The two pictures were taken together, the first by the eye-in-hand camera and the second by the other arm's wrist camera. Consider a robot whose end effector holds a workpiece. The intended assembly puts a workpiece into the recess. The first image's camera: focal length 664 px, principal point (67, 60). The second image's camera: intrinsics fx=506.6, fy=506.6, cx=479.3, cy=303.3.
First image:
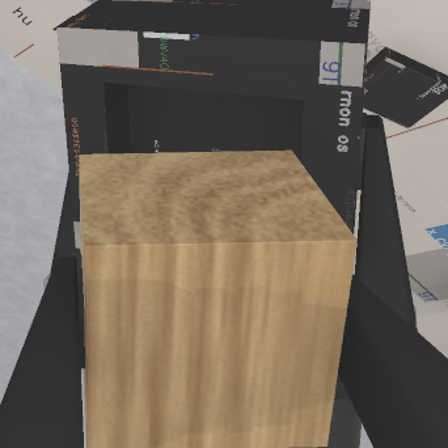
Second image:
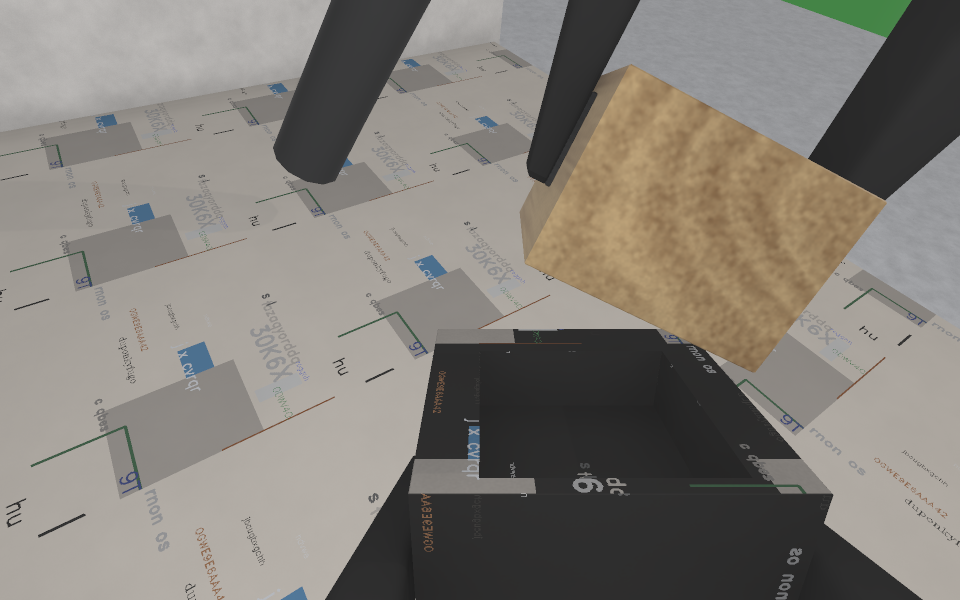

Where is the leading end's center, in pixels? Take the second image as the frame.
(616, 279)
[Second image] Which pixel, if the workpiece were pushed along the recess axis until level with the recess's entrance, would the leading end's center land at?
(603, 399)
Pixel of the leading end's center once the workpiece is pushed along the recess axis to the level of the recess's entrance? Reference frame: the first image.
(212, 179)
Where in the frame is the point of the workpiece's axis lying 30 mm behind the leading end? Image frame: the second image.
(685, 165)
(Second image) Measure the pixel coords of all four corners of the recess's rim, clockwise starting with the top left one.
(479, 350), (661, 350), (752, 477), (479, 477)
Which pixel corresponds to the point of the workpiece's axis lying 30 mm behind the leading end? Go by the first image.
(205, 324)
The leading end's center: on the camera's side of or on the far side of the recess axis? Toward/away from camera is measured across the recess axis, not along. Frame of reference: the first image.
camera's side
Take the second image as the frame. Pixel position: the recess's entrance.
(588, 401)
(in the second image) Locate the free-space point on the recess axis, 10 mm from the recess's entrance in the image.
(591, 369)
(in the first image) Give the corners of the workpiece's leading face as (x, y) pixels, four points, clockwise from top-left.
(78, 154), (291, 149), (273, 323), (81, 327)
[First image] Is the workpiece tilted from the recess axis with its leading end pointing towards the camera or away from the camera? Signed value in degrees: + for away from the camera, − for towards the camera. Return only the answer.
10
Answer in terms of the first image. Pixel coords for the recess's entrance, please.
(198, 179)
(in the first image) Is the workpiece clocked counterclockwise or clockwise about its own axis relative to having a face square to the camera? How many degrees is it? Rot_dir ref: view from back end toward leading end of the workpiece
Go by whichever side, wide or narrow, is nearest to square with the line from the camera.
clockwise, 16°
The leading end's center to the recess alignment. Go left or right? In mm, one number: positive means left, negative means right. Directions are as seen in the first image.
3
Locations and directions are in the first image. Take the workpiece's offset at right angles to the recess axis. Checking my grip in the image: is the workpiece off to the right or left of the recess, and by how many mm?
Right, 3 mm
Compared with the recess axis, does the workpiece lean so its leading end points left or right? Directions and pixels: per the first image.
left
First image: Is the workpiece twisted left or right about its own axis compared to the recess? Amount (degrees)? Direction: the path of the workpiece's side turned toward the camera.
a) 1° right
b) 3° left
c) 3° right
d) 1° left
c
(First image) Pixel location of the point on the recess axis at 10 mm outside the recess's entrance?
(190, 196)
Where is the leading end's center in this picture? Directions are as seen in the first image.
(181, 242)
